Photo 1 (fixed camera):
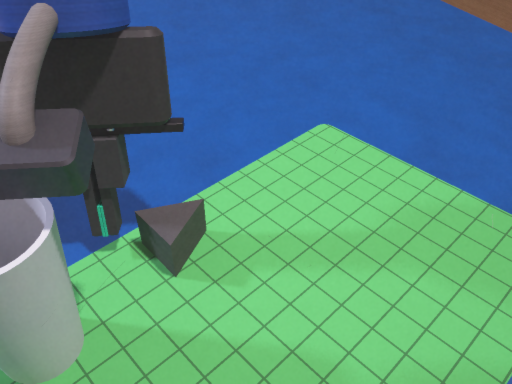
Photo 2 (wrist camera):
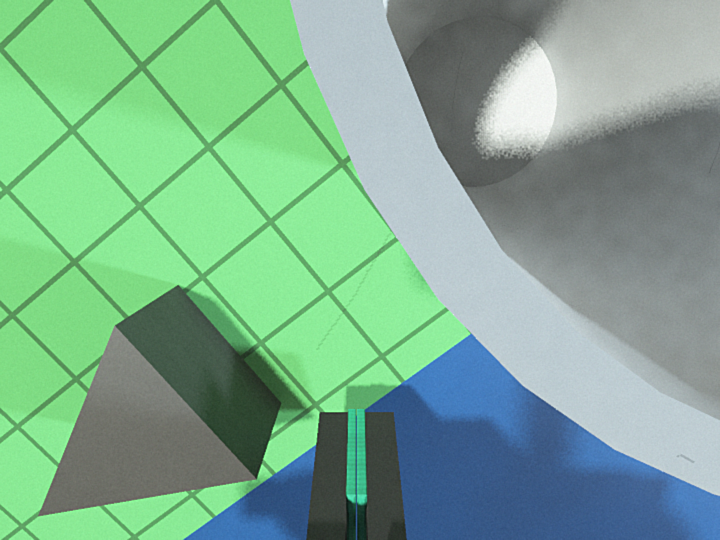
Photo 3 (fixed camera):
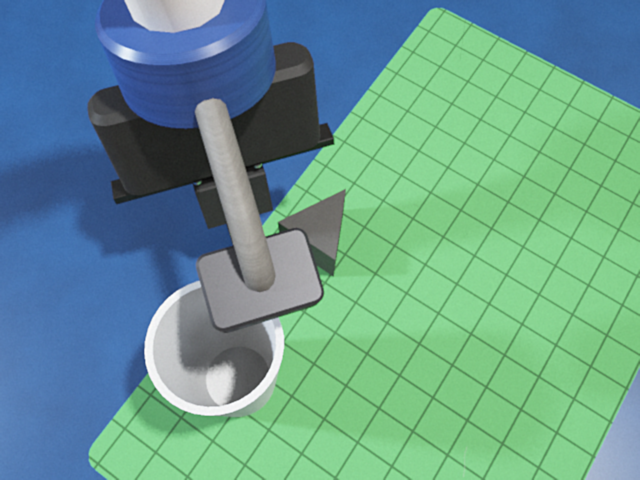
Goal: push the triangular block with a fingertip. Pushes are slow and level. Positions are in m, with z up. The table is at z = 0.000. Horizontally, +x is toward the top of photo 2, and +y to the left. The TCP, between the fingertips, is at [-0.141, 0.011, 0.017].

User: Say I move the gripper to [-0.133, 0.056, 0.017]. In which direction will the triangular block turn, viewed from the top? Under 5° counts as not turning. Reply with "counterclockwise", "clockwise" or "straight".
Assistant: clockwise

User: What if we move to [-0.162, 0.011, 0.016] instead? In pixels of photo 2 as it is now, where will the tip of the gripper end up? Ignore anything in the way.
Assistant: [356, 500]

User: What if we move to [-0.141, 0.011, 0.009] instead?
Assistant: [356, 417]

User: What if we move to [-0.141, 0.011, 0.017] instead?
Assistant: [355, 432]
